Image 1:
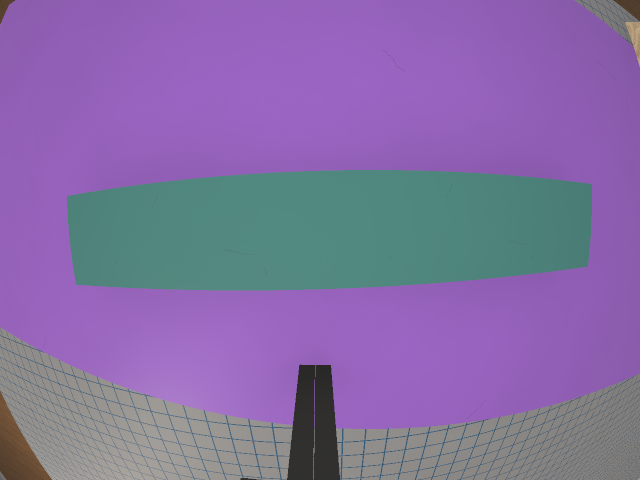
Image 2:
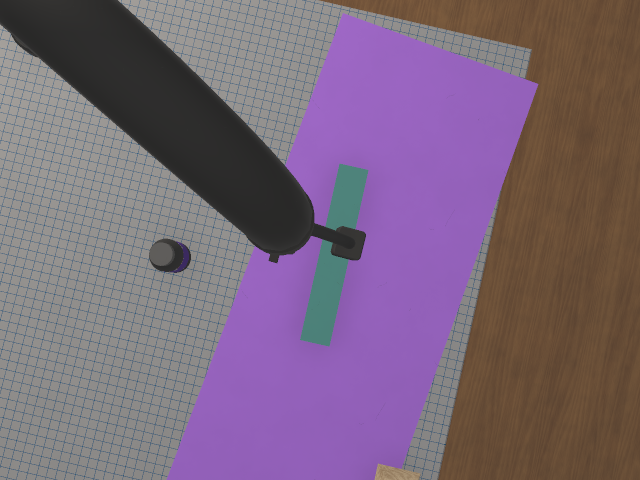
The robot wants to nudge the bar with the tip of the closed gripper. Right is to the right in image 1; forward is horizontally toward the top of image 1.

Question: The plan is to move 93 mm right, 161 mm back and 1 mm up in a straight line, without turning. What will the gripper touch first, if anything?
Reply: The bottle
